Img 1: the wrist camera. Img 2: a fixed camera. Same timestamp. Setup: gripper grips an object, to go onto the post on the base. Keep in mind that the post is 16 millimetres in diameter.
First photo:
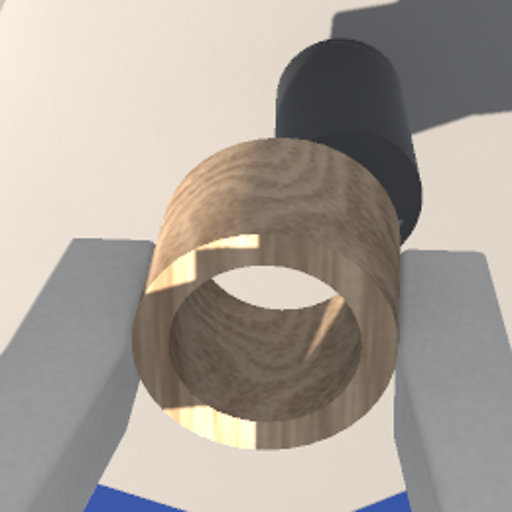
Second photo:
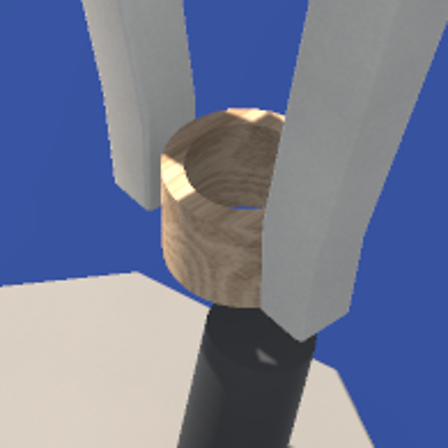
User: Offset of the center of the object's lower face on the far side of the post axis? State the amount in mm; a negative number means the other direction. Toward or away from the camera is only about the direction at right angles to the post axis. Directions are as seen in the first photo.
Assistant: -1.0

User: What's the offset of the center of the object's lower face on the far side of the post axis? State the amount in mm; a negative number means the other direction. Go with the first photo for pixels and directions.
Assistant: -1.0

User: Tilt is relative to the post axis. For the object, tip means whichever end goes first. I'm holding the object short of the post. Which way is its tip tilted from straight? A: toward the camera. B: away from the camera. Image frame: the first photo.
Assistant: A

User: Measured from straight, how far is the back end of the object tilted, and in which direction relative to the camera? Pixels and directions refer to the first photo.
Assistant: 8°, away from the camera

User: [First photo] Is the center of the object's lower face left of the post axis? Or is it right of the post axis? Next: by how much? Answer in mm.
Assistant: 6.9 mm left

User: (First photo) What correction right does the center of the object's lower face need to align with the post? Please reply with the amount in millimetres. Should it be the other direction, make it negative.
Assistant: 6.9
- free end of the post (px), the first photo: (348, 200)
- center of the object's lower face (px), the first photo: (282, 239)
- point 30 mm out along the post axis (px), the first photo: (361, 345)
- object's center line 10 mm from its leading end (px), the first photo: (272, 300)
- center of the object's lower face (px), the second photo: (244, 248)
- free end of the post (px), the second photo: (261, 330)
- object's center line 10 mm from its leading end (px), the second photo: (245, 199)
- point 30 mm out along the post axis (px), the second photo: (299, 179)
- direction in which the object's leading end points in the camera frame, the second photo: [0.10, 0.78, 0.61]
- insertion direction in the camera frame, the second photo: [-0.06, 0.80, 0.60]
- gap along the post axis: 10.4 mm
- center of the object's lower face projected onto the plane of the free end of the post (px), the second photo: (232, 298)
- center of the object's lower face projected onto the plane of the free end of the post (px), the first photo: (283, 195)

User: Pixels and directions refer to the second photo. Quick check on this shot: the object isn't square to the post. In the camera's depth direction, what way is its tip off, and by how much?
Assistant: Away from the camera, 4°

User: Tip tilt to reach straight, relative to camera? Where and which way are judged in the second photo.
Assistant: 4° toward the camera.
